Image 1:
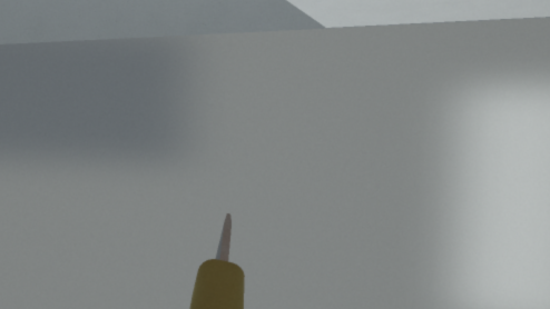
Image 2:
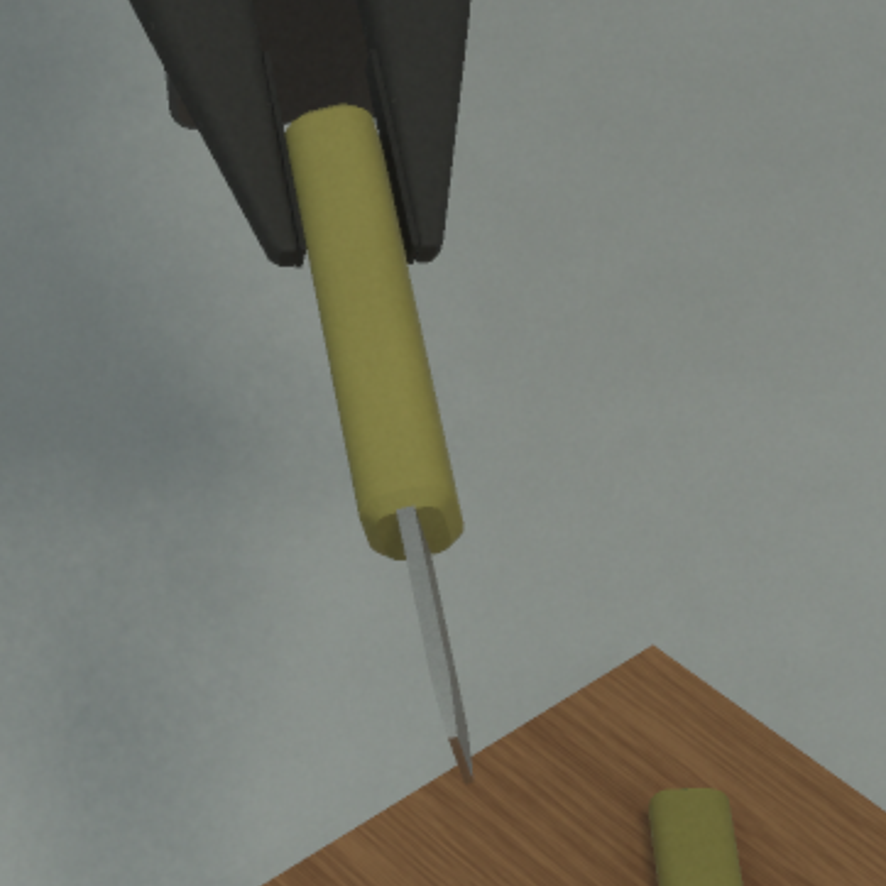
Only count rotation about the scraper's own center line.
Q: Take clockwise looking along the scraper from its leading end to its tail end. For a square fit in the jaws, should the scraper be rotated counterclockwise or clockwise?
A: Clockwise
